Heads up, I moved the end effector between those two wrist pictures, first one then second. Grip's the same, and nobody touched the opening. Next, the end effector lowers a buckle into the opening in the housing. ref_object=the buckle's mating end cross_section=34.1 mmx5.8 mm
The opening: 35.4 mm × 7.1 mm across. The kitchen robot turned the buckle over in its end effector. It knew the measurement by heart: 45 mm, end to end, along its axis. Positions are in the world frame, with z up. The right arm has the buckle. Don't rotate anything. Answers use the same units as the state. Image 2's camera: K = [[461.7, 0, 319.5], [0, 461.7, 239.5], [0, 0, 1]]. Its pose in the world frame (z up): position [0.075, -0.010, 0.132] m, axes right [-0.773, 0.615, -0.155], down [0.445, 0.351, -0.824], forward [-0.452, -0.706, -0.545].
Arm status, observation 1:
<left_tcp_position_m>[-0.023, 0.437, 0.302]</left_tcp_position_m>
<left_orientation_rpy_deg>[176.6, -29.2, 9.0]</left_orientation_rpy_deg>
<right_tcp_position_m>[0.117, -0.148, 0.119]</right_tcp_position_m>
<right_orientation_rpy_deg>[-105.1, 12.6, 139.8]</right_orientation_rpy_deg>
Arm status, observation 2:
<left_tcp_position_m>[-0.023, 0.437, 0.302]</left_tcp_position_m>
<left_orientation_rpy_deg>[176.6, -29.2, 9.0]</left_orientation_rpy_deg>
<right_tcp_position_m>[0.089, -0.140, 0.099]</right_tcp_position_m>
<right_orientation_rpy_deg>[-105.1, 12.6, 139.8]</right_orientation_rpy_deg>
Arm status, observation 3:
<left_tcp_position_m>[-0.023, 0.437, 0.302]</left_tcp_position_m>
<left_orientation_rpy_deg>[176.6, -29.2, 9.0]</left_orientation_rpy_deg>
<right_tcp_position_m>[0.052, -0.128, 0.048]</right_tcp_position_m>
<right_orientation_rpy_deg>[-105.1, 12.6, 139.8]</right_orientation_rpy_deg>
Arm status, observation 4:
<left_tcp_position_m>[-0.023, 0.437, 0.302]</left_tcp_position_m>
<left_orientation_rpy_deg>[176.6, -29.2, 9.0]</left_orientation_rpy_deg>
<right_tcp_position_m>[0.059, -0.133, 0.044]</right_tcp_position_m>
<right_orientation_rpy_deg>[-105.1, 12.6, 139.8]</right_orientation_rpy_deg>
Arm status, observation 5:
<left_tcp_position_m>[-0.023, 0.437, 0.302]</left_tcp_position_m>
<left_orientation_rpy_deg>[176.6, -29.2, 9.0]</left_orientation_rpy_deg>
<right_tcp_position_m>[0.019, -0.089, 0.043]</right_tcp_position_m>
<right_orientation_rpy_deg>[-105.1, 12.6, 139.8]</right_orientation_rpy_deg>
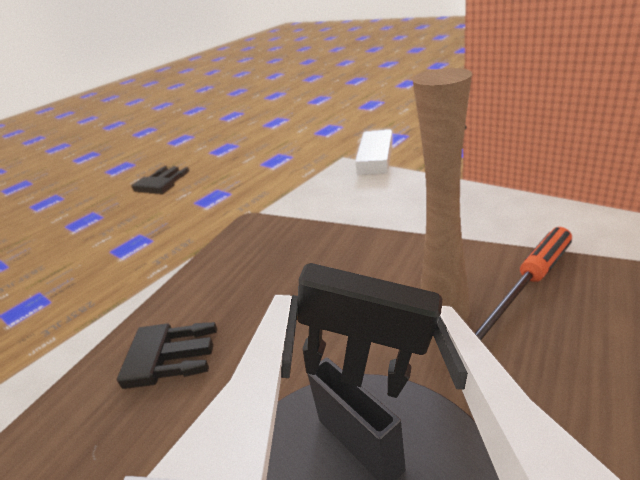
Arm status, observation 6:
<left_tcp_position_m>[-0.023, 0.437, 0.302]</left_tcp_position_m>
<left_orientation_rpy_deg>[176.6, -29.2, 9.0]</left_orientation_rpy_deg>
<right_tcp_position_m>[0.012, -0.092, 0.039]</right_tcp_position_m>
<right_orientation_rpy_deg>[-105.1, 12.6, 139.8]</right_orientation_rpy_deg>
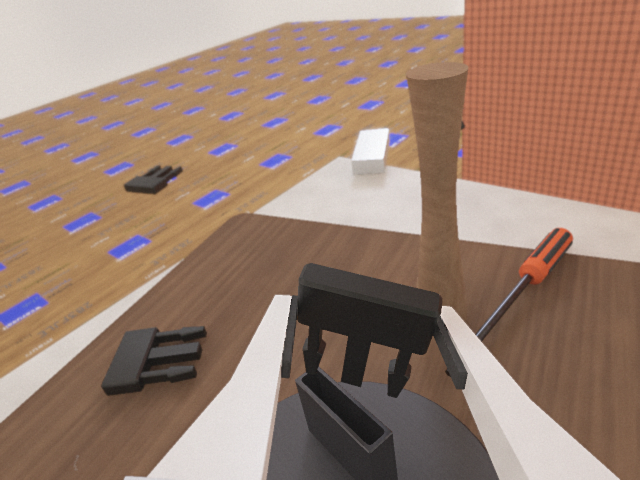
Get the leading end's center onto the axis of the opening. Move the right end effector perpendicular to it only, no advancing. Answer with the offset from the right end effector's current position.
[0.007, 0.001, 0.000]
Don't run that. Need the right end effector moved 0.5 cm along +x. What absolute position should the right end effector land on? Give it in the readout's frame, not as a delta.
[0.017, -0.092, 0.039]
